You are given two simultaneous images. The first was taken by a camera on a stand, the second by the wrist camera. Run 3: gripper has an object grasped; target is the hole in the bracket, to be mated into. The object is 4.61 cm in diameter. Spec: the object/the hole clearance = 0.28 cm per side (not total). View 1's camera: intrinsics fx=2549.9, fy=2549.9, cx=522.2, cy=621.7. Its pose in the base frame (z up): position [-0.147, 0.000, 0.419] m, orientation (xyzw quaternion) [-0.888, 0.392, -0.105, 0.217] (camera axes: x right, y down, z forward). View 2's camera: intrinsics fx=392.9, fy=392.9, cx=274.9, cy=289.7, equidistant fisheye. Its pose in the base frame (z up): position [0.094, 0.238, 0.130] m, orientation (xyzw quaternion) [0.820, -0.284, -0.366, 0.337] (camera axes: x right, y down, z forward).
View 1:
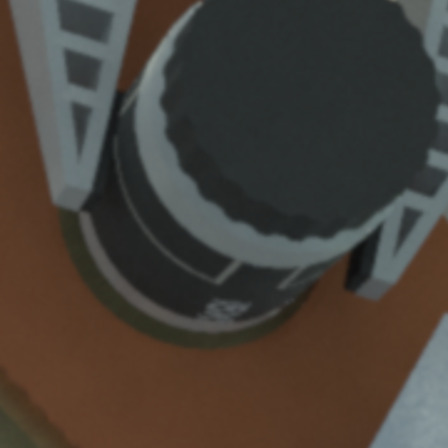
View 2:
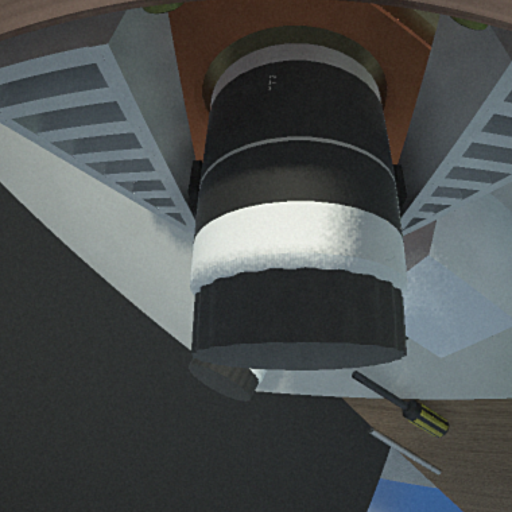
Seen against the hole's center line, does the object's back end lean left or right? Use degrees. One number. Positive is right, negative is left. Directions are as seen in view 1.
0
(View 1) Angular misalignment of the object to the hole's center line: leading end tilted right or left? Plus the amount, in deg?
0°
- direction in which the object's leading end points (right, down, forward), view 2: [0.01, -0.95, 0.30]
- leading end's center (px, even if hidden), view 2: (296, 103)
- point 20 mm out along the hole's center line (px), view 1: (227, 178)
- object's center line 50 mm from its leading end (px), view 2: (298, 273)
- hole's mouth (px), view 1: (198, 211)
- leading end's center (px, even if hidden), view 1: (199, 212)
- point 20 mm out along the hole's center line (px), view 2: (296, 159)
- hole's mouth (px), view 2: (295, 102)
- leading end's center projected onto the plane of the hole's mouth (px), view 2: (296, 103)
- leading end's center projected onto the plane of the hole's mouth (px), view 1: (199, 212)
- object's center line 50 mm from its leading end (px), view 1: (278, 125)
